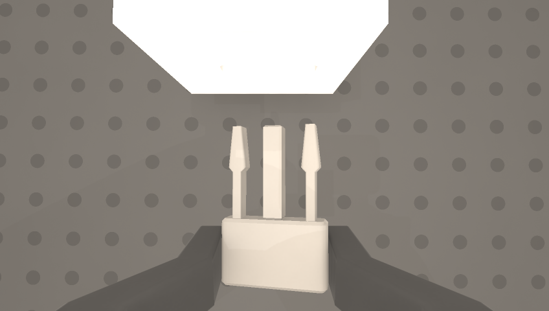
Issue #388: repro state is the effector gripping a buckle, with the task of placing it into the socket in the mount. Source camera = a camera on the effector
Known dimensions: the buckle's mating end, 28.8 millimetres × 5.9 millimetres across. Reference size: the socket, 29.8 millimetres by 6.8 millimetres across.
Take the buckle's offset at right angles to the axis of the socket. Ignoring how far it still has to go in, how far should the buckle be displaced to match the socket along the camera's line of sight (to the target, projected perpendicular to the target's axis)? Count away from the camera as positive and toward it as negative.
-2 mm
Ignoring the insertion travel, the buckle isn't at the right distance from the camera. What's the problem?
It's too far from the camera.
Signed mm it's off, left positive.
-2 mm
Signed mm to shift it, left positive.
2 mm
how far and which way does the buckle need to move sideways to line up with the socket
2 mm left
